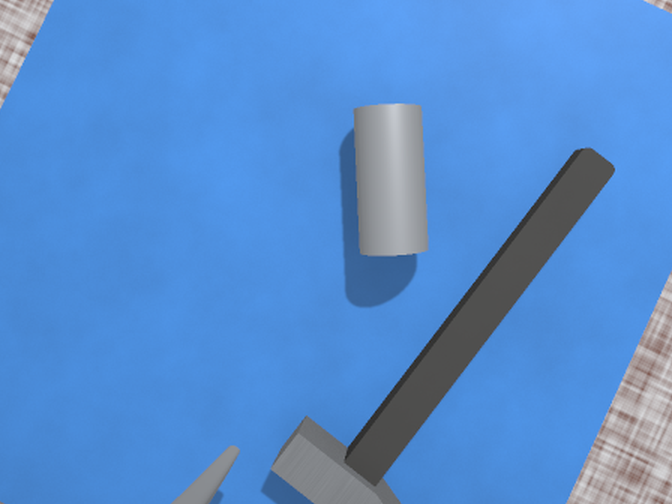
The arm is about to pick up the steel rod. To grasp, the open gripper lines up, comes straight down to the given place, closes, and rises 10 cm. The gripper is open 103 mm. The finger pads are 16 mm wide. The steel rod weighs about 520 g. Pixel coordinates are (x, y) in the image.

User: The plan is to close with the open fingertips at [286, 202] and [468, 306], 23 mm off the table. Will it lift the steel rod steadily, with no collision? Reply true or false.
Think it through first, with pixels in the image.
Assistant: Way in: clear.
The fingers overlap it by 11 mm from their tips.
They meet a corner or a slope.
That's too steep for friction to hold.
Answer: false
